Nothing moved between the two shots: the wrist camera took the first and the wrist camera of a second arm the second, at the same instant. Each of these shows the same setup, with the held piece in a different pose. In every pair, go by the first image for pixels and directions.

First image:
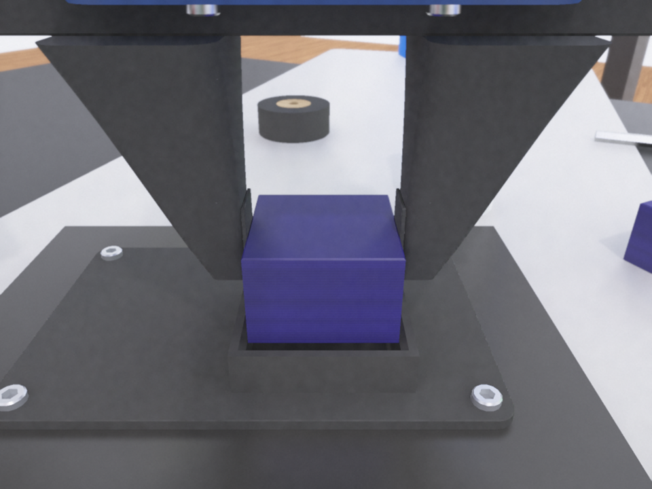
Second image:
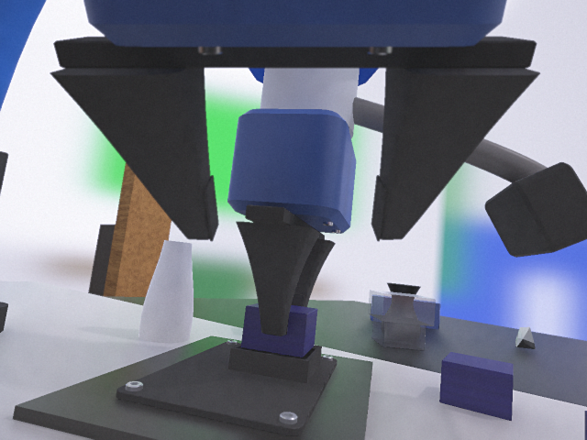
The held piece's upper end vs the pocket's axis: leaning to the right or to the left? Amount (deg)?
0°

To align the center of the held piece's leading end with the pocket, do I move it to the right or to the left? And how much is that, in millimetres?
0.0 mm

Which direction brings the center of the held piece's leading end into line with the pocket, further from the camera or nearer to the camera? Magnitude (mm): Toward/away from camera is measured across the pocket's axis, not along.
0.0 mm

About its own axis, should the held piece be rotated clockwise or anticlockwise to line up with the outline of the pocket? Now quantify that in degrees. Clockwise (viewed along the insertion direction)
0°

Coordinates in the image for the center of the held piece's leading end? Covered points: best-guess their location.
[323, 301]

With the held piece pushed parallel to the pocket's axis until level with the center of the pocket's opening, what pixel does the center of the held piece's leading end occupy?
[323, 301]

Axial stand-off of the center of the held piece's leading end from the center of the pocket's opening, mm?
0.1 mm

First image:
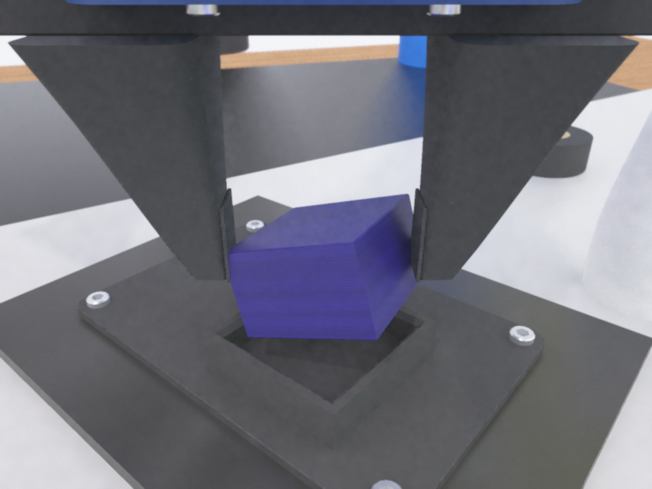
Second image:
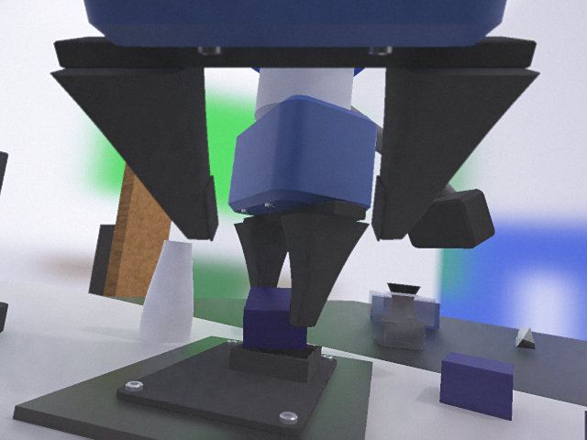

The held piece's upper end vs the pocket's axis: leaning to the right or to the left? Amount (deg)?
Left, 14°

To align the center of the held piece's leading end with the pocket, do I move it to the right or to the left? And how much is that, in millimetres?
Left, 4.3 mm

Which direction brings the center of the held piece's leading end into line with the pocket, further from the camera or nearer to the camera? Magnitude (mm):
Nearer, 0.8 mm

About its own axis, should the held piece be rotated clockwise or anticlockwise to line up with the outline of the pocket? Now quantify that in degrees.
Clockwise, 14°

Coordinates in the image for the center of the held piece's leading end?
[340, 305]

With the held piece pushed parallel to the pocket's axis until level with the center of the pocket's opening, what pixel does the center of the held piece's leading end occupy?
[340, 325]

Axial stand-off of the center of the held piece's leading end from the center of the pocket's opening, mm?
5.7 mm

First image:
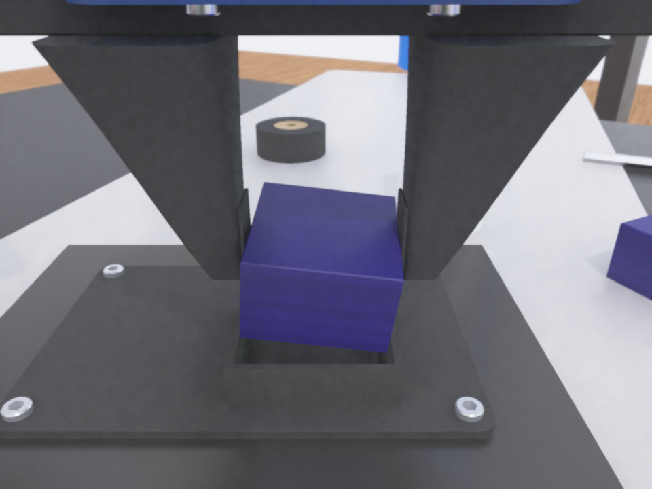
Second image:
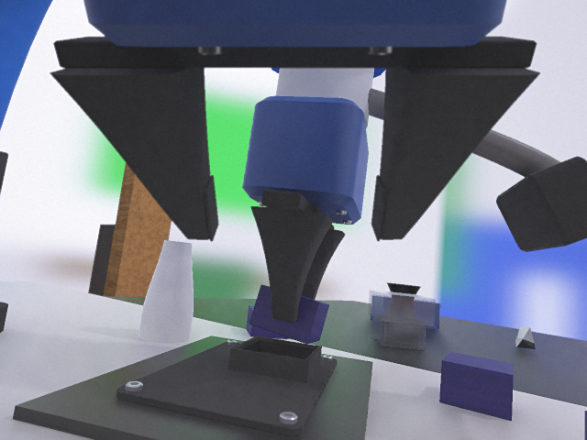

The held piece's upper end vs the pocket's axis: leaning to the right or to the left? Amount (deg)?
Right, 5°

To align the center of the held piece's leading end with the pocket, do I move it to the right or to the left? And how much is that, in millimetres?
Left, 0.7 mm

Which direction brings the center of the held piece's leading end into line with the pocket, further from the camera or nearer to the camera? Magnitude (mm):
Further, 2.4 mm

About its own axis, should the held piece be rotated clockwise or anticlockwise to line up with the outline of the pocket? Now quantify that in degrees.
Anticlockwise, 3°

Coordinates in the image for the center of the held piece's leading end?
[317, 297]

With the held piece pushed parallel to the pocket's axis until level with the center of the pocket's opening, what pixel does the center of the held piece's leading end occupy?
[317, 323]

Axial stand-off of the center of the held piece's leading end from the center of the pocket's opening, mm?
7.5 mm

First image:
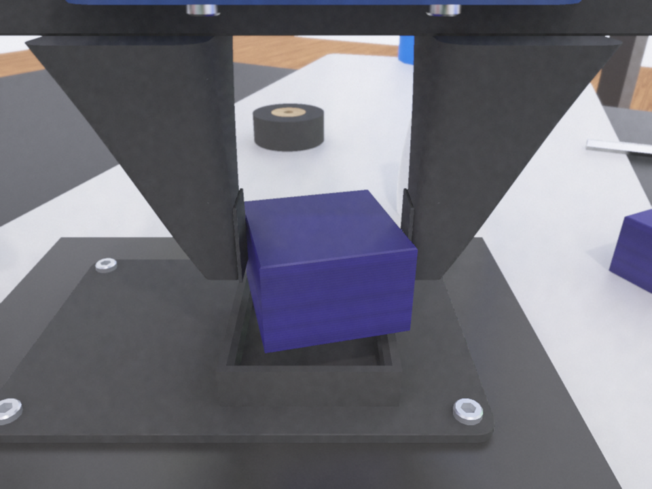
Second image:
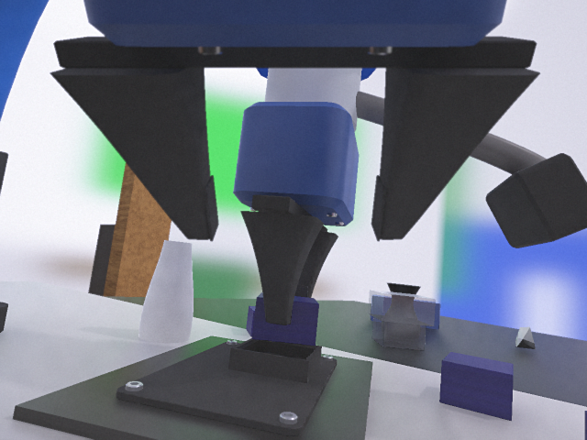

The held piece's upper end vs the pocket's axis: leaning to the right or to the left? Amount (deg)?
0°

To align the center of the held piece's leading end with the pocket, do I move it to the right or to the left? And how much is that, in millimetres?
Left, 2.6 mm

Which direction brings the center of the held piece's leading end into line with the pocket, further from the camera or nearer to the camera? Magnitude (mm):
Further, 1.1 mm

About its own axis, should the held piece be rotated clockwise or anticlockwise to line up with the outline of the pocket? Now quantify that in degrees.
Clockwise, 14°

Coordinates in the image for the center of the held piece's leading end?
[321, 301]

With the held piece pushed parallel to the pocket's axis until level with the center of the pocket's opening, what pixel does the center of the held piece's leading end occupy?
[321, 319]

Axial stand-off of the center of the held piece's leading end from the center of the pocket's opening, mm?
5.1 mm

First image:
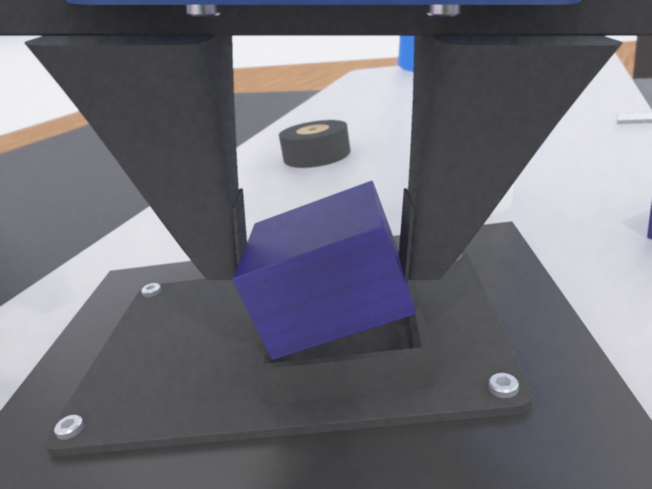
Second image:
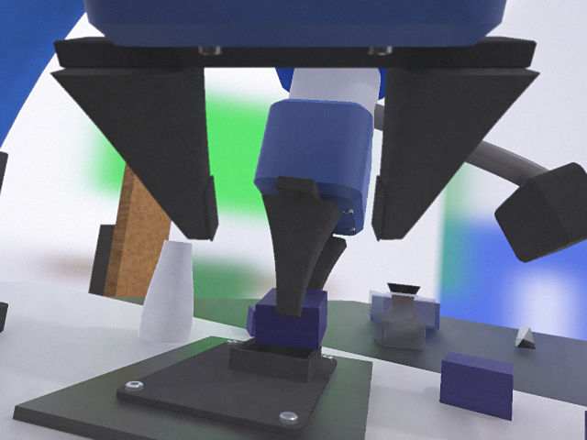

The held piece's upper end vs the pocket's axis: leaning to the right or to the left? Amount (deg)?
Left, 12°

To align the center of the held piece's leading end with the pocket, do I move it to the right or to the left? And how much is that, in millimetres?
Left, 0.5 mm

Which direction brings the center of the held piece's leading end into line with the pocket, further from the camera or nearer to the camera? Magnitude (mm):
Further, 6.6 mm

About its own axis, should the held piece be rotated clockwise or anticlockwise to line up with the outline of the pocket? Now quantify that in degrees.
Clockwise, 1°

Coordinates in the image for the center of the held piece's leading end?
[342, 301]

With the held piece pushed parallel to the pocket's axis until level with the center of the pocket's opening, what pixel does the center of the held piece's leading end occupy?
[345, 326]

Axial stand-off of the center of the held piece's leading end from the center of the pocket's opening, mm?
6.9 mm

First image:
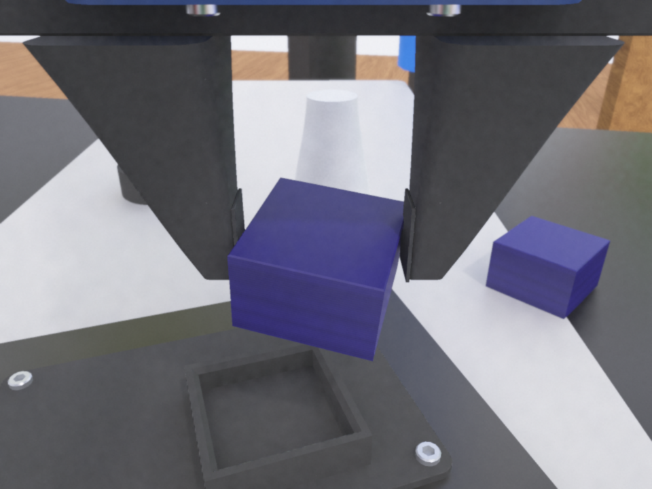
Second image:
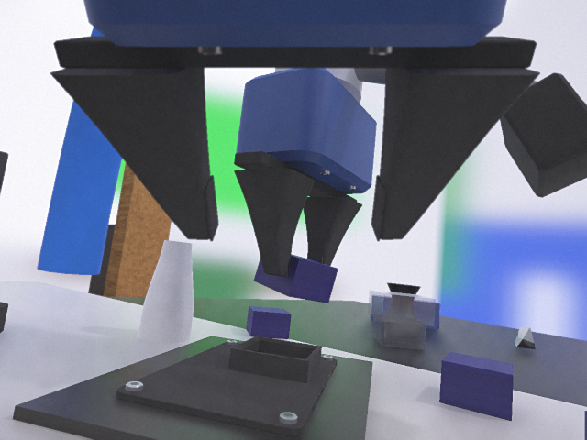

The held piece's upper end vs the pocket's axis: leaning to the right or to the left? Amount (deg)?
Right, 2°

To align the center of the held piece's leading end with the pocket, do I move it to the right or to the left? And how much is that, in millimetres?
Left, 12.9 mm

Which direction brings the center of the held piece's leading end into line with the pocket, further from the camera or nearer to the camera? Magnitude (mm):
Nearer, 3.8 mm

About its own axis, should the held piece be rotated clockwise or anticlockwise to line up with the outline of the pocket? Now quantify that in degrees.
Anticlockwise, 34°

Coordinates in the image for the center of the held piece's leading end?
[320, 295]

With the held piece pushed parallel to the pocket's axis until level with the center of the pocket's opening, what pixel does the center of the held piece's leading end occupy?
[320, 385]

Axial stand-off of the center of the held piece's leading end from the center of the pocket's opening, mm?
27.8 mm
